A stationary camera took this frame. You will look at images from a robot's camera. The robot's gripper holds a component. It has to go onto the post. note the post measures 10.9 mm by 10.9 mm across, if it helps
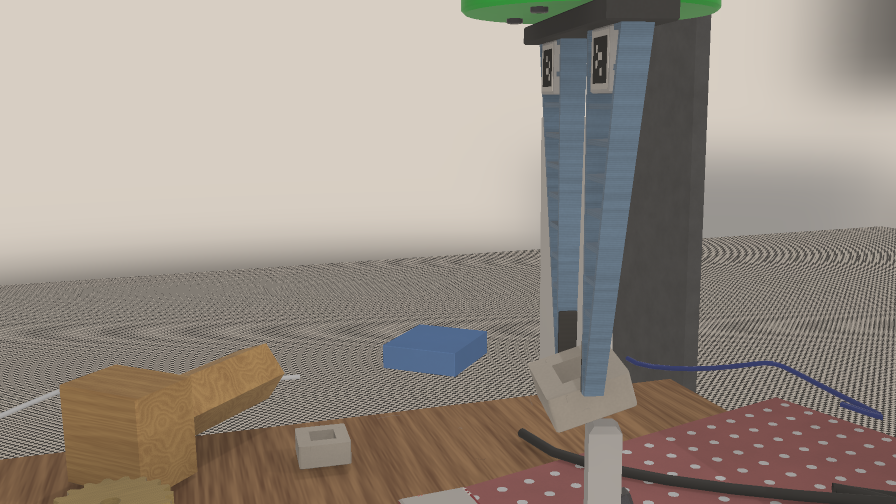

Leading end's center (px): [585, 399]
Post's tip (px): [603, 422]
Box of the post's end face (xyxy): [591, 418, 615, 426]
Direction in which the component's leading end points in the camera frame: [0.29, 0.90, 0.33]
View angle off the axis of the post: 69.0°
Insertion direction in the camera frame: [0.01, 0.98, 0.17]
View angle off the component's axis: 58.8°
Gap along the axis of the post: 10.8 mm
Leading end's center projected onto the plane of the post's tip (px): [584, 431]
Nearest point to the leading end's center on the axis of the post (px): [604, 391]
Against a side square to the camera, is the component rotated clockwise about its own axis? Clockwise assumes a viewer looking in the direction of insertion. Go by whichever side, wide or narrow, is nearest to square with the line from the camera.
No
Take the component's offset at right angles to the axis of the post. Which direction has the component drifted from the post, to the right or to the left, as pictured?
It has drifted to the left.
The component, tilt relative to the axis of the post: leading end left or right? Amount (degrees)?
14.3° right
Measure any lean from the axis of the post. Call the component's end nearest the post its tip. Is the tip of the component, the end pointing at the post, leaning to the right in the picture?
Yes
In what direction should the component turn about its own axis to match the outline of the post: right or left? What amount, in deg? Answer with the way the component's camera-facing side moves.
9.2° left
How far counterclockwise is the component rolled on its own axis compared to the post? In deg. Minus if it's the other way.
9.2
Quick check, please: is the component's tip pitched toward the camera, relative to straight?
No
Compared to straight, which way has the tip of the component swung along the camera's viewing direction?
Away from the camera
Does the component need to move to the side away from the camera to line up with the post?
Yes
